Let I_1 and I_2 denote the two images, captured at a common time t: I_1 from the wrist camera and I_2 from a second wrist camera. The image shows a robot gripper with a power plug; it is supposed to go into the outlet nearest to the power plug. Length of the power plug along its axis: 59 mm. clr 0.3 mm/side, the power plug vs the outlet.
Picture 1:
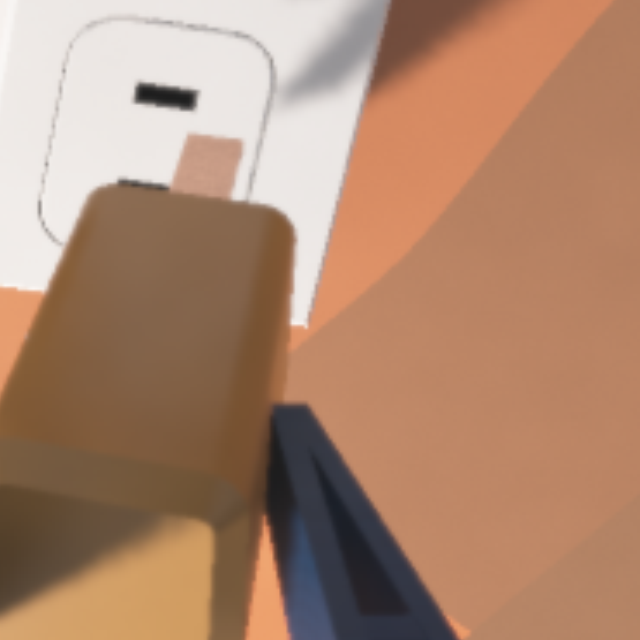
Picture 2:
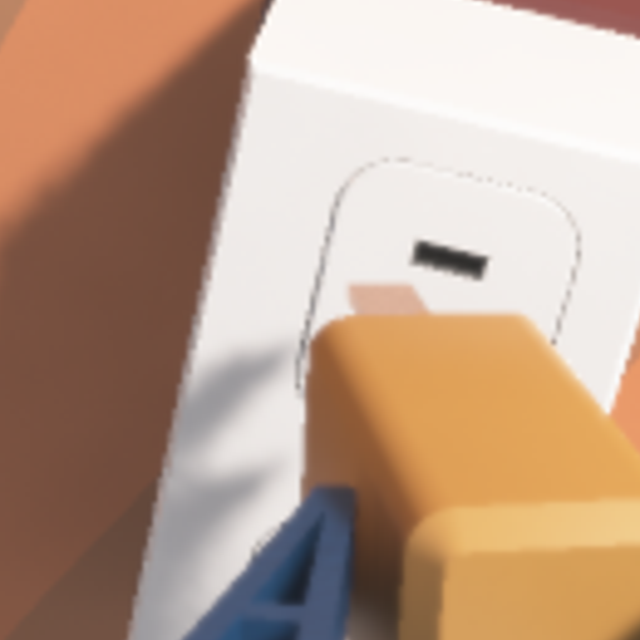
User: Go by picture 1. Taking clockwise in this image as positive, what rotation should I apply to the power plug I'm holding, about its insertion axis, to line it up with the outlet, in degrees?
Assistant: +9.3°

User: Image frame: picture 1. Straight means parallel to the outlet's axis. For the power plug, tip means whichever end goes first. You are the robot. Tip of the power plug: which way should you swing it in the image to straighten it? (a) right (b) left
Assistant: b

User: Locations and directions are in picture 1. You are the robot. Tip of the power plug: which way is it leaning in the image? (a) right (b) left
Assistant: a

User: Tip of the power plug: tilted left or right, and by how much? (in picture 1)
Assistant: Right by 17.2°

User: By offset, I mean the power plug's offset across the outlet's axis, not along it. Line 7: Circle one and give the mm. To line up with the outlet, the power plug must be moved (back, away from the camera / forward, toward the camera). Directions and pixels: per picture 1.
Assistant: Forward, toward the camera, 2 mm

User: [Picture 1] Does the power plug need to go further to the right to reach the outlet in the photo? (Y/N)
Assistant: N

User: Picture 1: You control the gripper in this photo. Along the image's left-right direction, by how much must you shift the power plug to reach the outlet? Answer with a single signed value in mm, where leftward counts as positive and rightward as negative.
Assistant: +5 mm

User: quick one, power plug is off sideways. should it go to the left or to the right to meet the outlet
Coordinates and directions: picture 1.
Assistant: to the left
